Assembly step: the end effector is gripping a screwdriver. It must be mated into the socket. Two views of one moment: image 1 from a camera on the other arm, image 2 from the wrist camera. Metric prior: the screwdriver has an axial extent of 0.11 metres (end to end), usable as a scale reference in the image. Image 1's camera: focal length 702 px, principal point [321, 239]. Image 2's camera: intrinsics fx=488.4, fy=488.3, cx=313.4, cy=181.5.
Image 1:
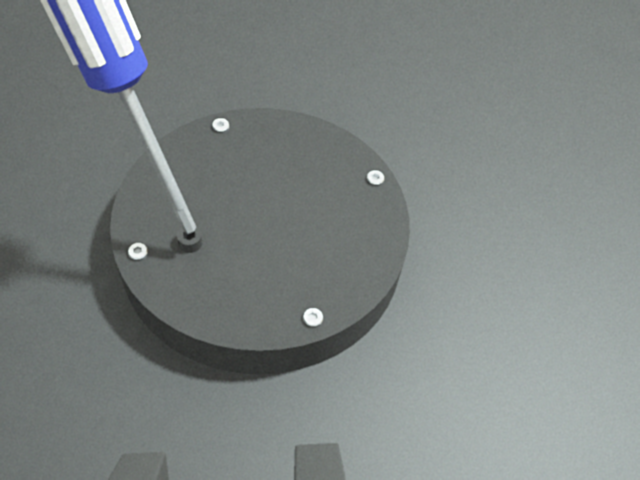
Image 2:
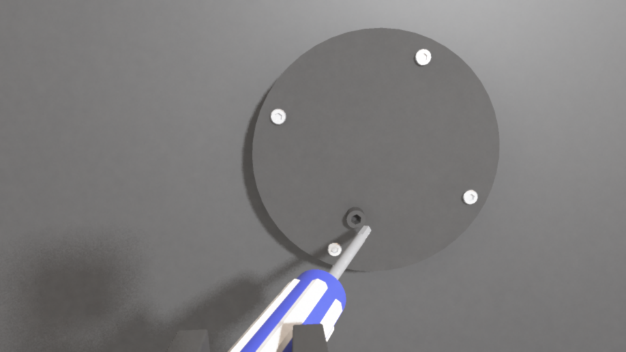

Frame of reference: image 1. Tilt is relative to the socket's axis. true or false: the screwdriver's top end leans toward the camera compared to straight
false
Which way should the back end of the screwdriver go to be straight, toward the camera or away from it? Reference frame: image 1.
Toward the camera, by 17.4°.
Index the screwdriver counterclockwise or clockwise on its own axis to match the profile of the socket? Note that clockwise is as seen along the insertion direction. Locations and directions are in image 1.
counterclockwise
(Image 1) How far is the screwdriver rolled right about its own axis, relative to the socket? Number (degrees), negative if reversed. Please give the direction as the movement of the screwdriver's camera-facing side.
-19.5
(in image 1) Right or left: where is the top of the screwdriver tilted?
left
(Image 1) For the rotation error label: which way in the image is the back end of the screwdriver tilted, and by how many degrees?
Left, 13.1°
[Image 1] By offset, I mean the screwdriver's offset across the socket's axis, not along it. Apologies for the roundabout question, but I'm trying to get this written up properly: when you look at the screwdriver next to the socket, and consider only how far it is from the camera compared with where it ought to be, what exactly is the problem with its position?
It's too close to the camera
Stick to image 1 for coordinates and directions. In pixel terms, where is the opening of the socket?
[189, 234]
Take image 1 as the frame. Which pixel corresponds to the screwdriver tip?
[190, 229]
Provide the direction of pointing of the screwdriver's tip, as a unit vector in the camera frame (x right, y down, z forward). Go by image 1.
[0.22, 0.73, 0.65]
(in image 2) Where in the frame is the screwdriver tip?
[366, 229]
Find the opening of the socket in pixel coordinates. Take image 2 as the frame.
[356, 219]
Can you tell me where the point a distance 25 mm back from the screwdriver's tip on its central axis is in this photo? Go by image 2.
[349, 253]
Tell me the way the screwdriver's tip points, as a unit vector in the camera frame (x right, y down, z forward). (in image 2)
[0.35, -0.26, 0.90]
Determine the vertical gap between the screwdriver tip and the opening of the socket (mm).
8.2 mm
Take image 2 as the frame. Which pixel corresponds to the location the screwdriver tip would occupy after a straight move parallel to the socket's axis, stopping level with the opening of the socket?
[364, 223]
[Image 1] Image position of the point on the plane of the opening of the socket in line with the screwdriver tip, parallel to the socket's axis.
[192, 243]
